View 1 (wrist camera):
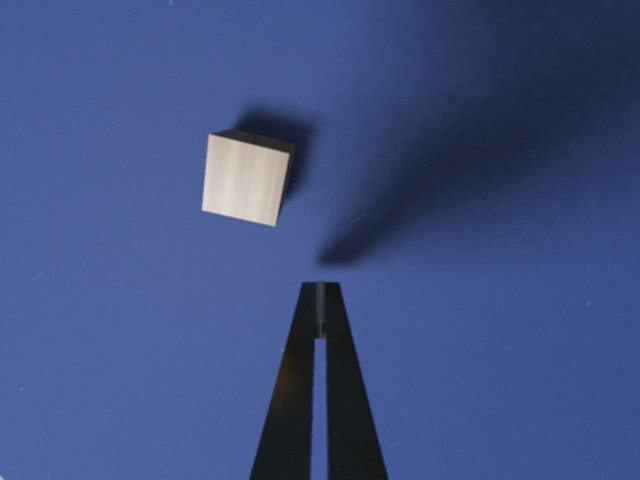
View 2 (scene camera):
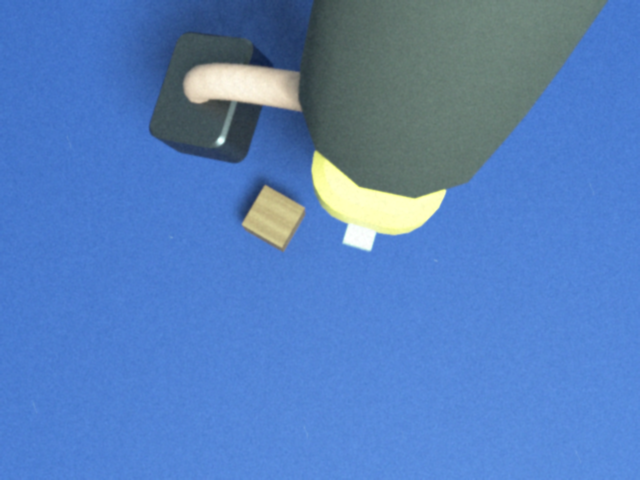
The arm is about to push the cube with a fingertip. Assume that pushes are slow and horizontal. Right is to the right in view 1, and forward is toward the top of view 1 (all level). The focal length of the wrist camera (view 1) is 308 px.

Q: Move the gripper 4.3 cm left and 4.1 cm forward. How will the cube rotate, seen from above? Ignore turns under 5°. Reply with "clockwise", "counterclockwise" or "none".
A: clockwise

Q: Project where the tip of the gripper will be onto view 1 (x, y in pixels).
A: [206, 194]

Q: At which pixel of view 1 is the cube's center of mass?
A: [252, 175]

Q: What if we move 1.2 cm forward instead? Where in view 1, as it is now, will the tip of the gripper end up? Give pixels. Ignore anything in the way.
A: [320, 263]

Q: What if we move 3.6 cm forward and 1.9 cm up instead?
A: [320, 224]

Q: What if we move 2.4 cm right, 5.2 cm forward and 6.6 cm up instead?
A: [461, 236]

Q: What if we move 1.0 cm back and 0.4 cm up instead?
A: [320, 312]
